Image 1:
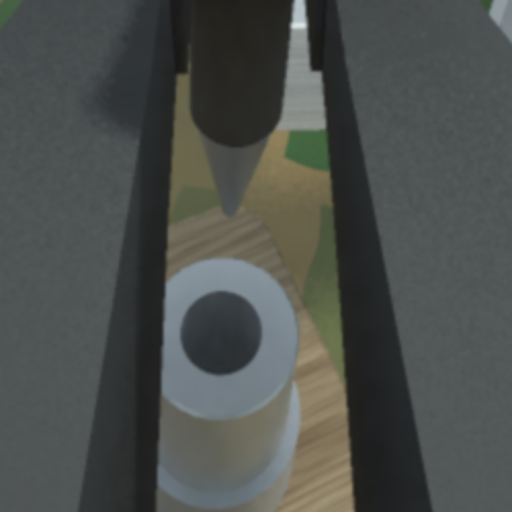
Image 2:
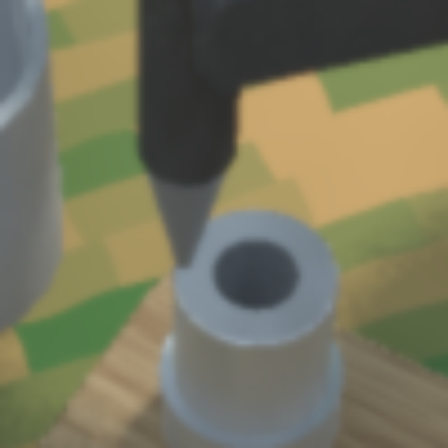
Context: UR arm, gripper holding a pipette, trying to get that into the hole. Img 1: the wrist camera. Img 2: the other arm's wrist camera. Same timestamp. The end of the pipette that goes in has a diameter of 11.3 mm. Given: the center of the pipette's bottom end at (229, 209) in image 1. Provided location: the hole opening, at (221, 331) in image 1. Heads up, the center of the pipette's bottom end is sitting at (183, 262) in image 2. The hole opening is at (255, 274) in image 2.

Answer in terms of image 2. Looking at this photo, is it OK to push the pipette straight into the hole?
No. Shift the pipette 10 mm right and 7 mm away from the camera. Then slide it straight in.
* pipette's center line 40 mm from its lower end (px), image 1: (241, 24)
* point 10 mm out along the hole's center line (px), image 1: (223, 294)
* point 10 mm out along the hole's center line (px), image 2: (257, 231)
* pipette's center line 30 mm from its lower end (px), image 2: (187, 115)
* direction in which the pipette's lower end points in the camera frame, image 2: [0.03, 0.61, 0.79]
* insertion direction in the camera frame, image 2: [0.05, 0.60, 0.80]
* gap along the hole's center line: 12 mm
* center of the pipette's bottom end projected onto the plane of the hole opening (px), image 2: (183, 312)
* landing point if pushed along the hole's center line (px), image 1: (227, 254)
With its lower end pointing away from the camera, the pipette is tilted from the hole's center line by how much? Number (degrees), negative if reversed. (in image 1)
+1
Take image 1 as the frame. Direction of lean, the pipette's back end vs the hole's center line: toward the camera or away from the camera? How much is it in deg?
toward, 1°
